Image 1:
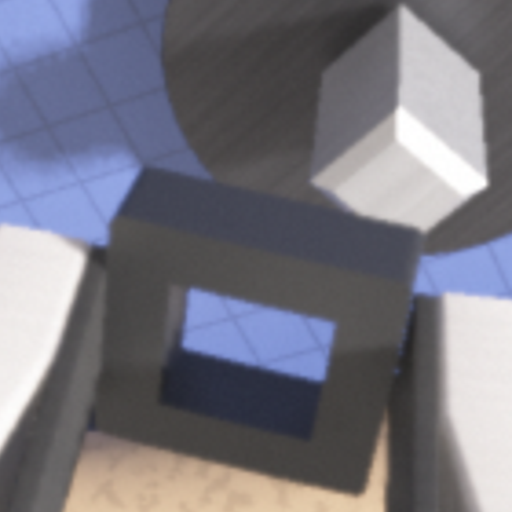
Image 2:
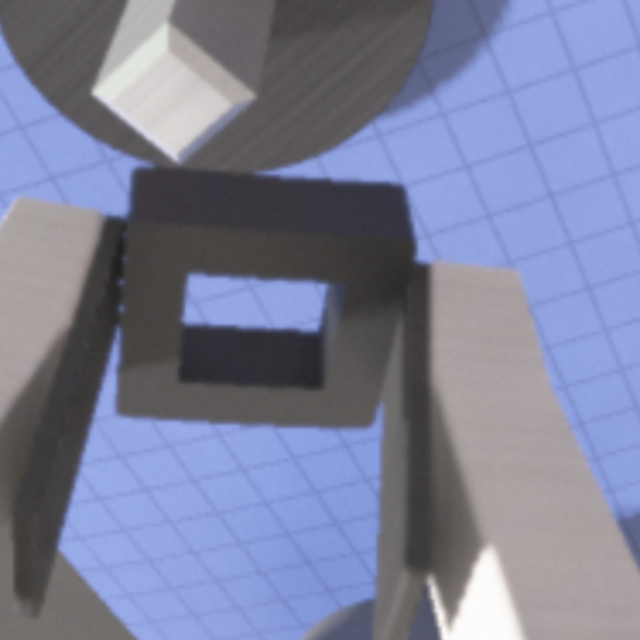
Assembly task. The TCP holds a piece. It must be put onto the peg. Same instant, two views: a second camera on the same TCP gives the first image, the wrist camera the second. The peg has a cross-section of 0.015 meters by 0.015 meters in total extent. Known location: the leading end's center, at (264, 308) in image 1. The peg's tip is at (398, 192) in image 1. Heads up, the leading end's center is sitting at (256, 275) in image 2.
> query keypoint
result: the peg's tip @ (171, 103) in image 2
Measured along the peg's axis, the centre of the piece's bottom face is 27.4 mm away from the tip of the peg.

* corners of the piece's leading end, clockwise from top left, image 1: (139, 161), (428, 227), (378, 439), (121, 376)
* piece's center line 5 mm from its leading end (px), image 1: (252, 338)
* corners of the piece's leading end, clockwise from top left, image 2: (131, 162), (408, 181), (365, 371), (118, 357)
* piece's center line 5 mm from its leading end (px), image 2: (257, 307)
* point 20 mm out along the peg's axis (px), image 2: (143, 197)
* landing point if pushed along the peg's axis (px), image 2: (277, 136)
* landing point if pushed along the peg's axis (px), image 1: (286, 159)
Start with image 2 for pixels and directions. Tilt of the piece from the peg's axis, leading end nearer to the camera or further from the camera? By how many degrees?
nearer, 0.8°
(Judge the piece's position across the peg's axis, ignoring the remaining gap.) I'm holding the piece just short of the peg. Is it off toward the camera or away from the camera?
It's off away from the camera.
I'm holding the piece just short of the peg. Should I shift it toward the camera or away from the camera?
I should shift it toward the camera.
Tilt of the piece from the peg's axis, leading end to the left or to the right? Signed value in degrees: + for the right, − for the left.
-7.7
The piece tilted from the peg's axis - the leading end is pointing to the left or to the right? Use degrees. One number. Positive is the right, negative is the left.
-7.7
